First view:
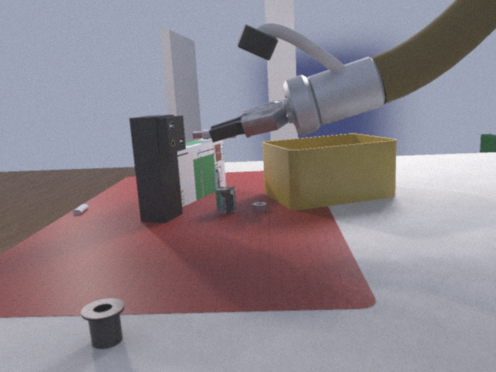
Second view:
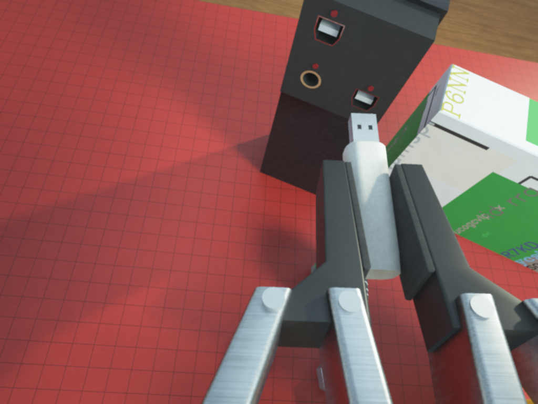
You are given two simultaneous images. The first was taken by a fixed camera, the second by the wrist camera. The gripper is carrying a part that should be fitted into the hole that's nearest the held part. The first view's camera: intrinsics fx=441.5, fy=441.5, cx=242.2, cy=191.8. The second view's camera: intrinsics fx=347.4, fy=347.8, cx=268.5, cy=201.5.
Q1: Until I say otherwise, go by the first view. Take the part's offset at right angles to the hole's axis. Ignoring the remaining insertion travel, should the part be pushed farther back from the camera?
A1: Yes.
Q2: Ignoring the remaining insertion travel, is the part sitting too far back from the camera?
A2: No.
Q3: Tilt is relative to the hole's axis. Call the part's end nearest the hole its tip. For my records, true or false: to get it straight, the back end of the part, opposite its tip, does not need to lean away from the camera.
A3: True
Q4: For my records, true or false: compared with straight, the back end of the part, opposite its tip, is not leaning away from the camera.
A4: False
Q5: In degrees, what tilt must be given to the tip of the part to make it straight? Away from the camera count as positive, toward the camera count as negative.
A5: +18°
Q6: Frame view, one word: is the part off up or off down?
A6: up
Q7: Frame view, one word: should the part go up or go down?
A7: down
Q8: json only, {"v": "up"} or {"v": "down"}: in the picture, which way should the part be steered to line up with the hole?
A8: {"v": "down"}
